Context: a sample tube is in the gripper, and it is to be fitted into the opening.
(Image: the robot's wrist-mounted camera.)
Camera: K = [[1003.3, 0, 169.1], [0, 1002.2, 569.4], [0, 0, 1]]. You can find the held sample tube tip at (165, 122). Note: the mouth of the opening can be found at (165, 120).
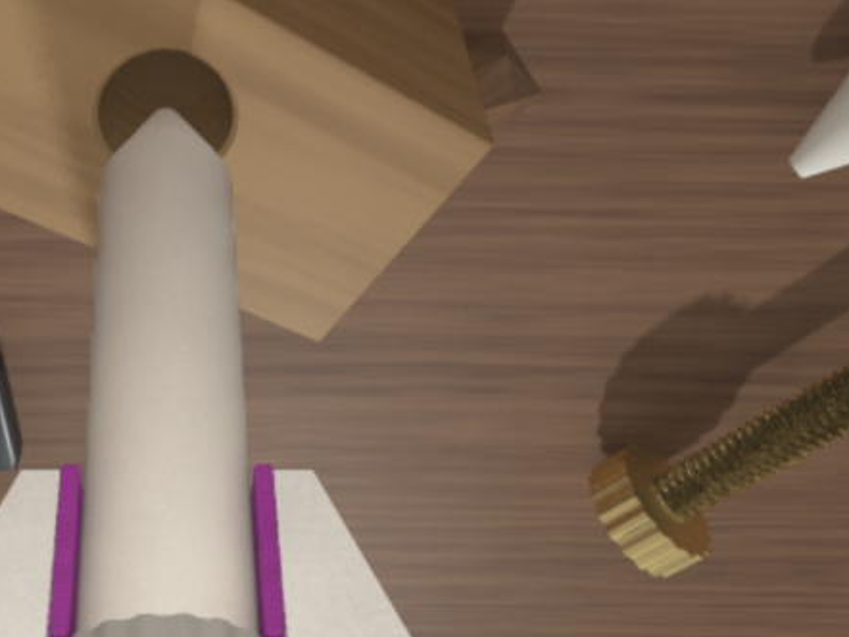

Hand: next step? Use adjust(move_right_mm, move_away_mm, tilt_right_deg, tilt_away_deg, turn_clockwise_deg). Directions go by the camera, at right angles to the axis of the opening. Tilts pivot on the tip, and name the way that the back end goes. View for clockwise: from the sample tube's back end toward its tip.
adjust(0.0, -0.3, 0, 0, 0)
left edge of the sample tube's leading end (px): (150, 122)
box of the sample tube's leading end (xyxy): [150, 108, 181, 136]
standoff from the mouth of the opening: 0.2 mm
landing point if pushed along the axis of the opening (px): (165, 122)
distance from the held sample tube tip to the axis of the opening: 0.4 mm
